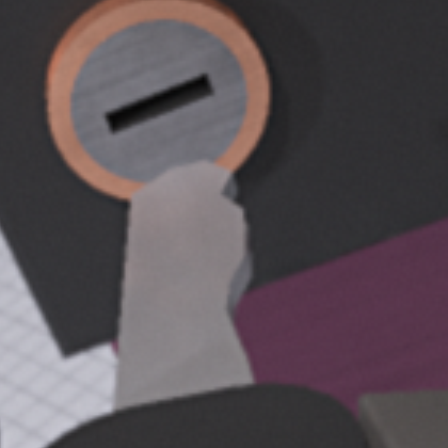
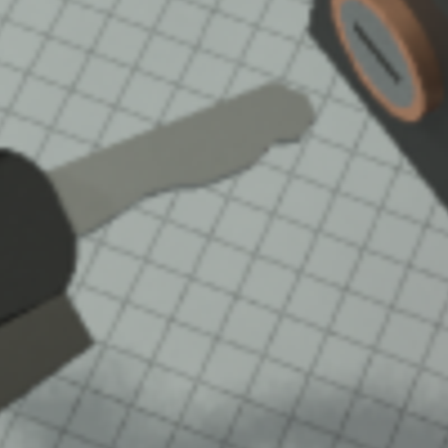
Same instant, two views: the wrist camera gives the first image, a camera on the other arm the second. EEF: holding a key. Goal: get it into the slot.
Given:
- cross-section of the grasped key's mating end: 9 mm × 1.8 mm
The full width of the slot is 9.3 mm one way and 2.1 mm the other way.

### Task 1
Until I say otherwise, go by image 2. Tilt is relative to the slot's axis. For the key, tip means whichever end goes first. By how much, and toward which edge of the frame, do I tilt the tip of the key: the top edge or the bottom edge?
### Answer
8° toward the top edge
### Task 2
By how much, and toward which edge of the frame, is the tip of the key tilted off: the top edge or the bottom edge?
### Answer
8° toward the bottom edge
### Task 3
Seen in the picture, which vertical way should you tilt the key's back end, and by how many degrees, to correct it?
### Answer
Down, 8°
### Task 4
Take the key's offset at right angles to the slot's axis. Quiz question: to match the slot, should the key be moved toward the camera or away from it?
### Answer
Toward it
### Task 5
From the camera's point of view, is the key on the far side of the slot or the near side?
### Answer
The far side
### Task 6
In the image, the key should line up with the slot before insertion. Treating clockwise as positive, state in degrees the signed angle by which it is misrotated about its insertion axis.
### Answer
+5°
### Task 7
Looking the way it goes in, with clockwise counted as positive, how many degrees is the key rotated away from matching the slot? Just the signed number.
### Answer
+5
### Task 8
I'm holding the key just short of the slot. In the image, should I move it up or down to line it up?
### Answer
up
